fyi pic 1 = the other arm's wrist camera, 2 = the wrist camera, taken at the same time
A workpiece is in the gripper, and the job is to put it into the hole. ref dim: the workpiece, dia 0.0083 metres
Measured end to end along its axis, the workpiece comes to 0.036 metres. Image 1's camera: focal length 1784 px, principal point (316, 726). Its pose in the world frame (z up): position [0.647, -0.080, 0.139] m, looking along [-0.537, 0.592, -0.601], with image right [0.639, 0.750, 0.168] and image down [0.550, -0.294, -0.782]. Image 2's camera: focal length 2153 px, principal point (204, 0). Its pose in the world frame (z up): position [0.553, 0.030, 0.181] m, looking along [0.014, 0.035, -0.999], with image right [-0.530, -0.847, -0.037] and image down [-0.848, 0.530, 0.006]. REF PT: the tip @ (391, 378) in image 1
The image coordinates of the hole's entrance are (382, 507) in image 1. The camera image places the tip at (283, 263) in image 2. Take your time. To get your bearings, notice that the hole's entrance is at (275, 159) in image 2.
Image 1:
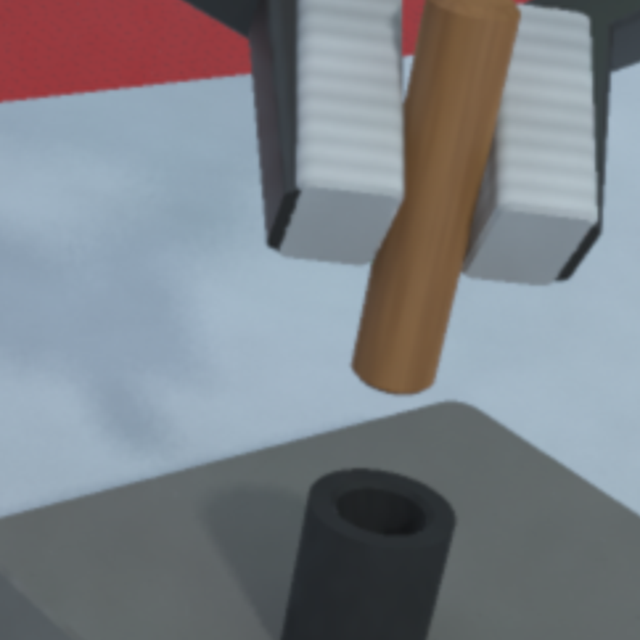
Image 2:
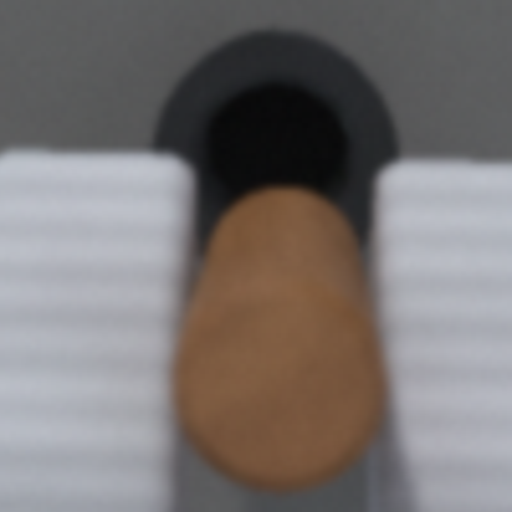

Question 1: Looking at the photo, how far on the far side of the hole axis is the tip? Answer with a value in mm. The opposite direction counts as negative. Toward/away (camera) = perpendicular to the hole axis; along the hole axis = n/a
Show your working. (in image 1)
Tip at (391, 378), hole at (382, 507)
Gap along the axis ≈ 11.7 mm
Pushed straight in, it lands at (369, 482)
Its miss has a component of 21.9 px away from the camera
Scale that way ≈ 4.94 px/mm
Offset = 21.9 / 4.94 = 4.4 mm
Final answer: 4.4
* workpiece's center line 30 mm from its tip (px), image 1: (459, 67)
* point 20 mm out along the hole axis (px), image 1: (423, 321)
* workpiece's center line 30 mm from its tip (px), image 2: (280, 359)
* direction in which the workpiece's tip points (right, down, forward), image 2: [0.04, -0.01, 1.00]
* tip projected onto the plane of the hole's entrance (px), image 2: (283, 238)
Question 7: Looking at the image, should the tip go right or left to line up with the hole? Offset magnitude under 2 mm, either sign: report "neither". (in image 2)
neither
